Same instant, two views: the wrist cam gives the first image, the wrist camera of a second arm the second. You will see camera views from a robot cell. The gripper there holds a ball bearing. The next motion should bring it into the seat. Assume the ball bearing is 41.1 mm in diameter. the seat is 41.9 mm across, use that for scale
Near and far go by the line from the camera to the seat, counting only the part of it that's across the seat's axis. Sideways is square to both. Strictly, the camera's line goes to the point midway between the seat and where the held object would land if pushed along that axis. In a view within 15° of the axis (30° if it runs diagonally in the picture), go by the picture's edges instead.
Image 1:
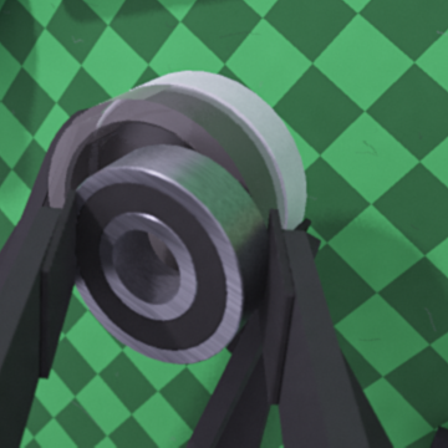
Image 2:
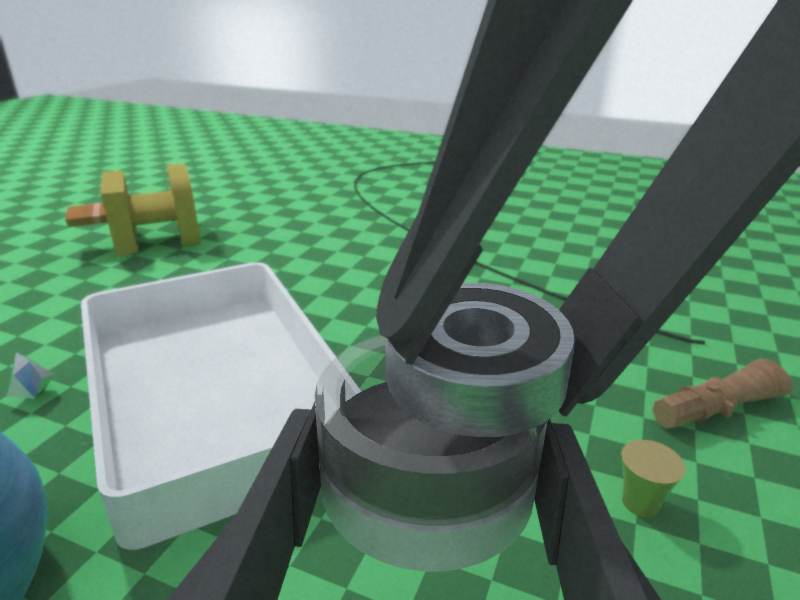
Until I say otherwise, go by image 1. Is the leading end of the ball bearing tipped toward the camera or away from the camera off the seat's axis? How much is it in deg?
toward, 2 degrees

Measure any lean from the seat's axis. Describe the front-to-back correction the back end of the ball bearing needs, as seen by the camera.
Leaning toward the camera

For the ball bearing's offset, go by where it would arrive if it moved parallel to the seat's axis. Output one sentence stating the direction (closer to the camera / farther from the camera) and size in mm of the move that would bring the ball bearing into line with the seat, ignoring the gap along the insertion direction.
Move it 6.5 mm farther from the camera.

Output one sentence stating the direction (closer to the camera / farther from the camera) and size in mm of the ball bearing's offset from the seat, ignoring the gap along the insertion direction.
The ball bearing is 6.5 mm closer to the camera.

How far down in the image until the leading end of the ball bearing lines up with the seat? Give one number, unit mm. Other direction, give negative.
-8.0

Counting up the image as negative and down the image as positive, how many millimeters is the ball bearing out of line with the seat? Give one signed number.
+8.0 mm

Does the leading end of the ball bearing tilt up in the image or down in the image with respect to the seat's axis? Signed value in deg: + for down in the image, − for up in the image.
0

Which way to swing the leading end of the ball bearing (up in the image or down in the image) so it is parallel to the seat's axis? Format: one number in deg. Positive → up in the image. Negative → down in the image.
0
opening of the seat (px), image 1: (144, 217)
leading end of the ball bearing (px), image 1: (179, 238)
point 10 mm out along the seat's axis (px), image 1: (120, 235)
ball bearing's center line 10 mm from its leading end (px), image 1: (154, 260)
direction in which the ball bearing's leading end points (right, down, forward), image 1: [0.56, -0.24, 0.79]
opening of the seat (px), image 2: (431, 389)
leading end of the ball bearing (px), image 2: (475, 374)
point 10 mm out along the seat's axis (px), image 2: (432, 352)
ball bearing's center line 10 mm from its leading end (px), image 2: (477, 338)
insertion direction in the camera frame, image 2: [-0.01, 0.88, 0.47]
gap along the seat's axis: 3.1 mm
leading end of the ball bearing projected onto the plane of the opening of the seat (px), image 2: (474, 385)
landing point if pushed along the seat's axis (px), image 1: (186, 232)

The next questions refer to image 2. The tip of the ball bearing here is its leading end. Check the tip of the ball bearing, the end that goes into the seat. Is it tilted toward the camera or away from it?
Away from it

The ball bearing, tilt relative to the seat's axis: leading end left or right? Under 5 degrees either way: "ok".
ok
